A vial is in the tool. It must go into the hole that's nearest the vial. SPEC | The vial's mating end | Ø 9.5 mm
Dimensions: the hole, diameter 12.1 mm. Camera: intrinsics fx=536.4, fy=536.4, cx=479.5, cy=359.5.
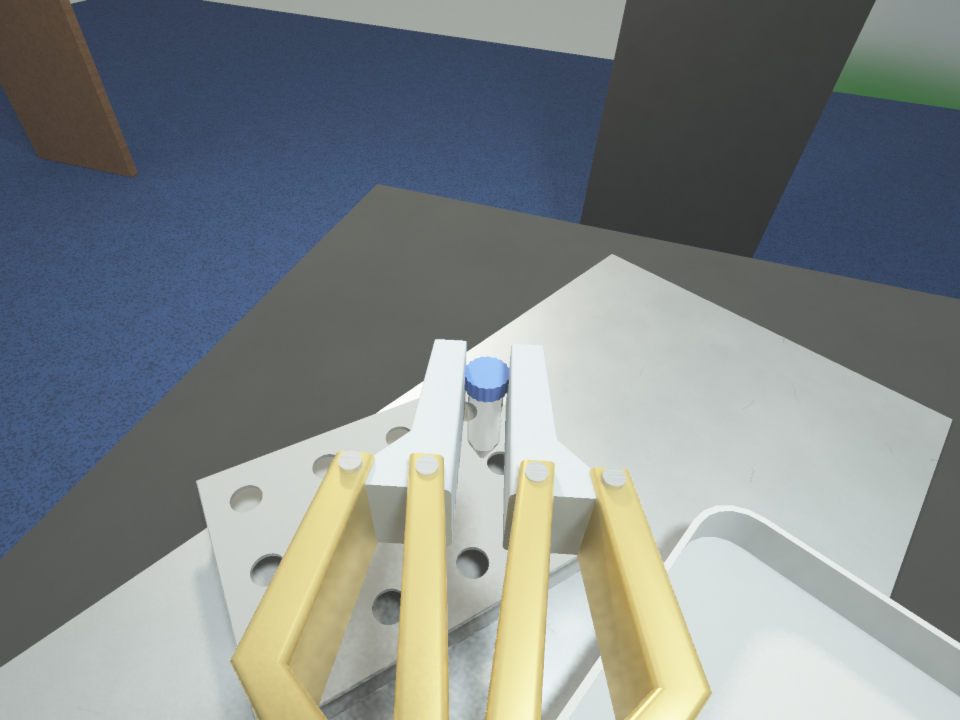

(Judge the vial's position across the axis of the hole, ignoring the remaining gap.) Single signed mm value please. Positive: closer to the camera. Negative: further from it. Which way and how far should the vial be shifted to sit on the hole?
7.6
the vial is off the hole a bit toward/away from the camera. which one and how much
away, 7.6 mm
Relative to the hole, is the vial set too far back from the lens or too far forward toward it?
Too far back from the lens, 7.6 mm.
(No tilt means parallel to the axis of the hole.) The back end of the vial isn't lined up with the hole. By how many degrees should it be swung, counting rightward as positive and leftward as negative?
+1.5°
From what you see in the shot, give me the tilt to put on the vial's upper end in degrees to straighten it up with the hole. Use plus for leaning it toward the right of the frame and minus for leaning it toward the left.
1.5°
